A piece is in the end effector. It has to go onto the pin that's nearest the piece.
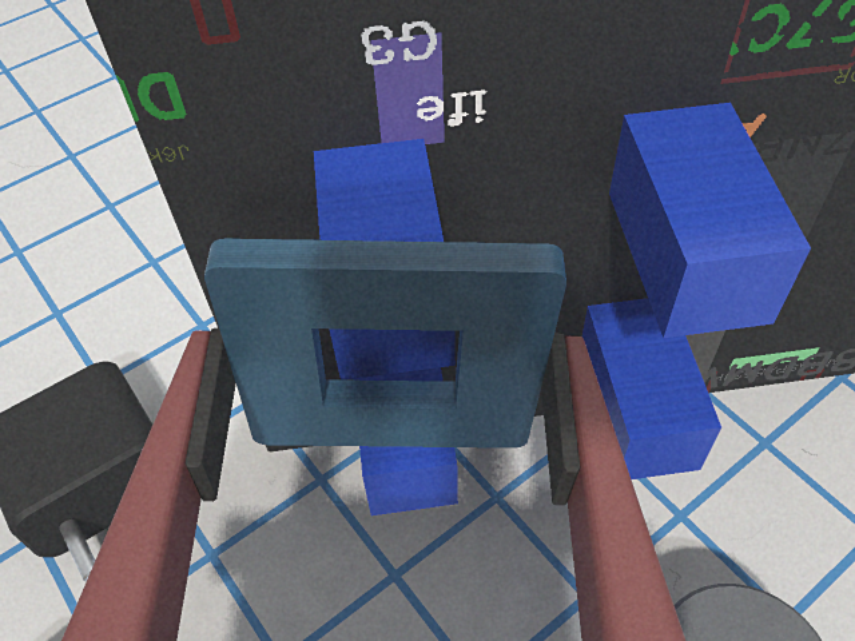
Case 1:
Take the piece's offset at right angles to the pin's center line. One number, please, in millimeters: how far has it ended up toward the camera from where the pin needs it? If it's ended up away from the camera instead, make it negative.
+3.9 mm
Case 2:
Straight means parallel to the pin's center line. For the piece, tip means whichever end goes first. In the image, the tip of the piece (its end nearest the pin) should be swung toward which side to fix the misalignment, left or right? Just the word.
left
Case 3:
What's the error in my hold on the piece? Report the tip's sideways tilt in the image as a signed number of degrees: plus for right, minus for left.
8°
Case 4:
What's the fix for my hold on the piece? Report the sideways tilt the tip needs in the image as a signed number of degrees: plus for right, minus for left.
-8°
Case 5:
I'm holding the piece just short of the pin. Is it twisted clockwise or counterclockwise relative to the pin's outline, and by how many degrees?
Clockwise, 3 degrees.
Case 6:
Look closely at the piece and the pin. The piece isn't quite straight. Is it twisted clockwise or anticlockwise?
clockwise
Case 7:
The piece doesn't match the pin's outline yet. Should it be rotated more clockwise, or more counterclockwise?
It should be rotated more counterclockwise.
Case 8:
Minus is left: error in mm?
-0.8 mm
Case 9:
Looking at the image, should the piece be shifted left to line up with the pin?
No
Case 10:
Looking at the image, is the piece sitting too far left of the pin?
Yes
